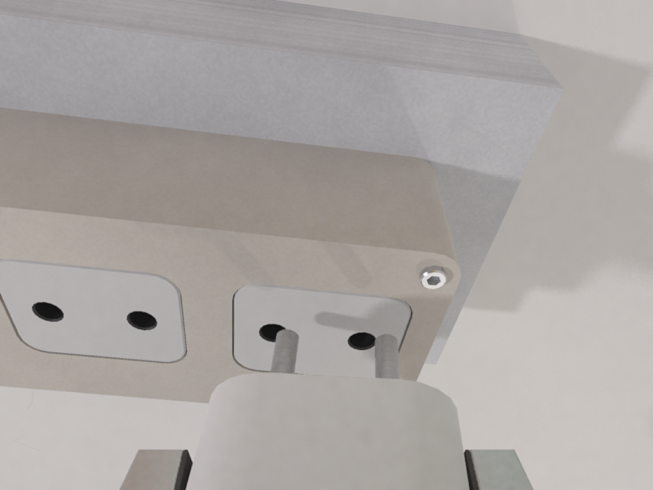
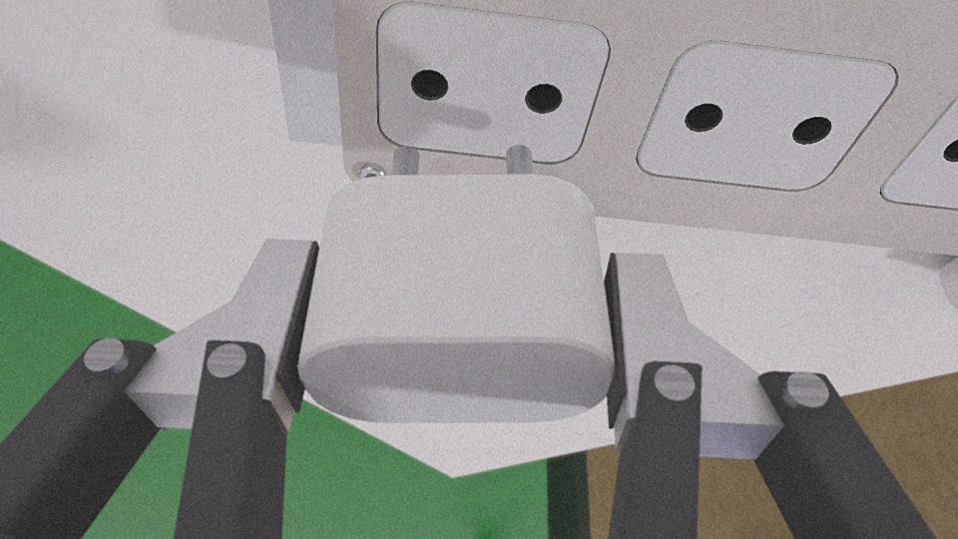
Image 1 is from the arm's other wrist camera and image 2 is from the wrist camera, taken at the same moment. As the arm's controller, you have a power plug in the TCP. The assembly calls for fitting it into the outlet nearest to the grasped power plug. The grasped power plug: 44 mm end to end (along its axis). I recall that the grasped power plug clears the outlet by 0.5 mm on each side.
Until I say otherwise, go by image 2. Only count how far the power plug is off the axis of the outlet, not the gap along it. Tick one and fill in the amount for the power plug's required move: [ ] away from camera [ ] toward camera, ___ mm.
Toward camera, 8 mm
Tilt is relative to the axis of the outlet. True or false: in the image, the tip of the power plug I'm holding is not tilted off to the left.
False
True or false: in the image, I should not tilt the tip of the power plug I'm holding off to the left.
True
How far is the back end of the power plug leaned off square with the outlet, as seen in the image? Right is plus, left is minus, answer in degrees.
2°
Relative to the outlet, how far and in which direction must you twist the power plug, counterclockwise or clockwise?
Twist it 7° clockwise.
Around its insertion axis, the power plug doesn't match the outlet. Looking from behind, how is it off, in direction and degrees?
Counter-clockwise by 7°
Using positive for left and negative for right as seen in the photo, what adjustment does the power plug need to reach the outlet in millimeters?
-3 mm
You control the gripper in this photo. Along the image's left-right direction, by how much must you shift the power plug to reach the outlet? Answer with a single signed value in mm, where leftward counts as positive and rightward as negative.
-3 mm
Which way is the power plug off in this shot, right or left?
It's off to the left.
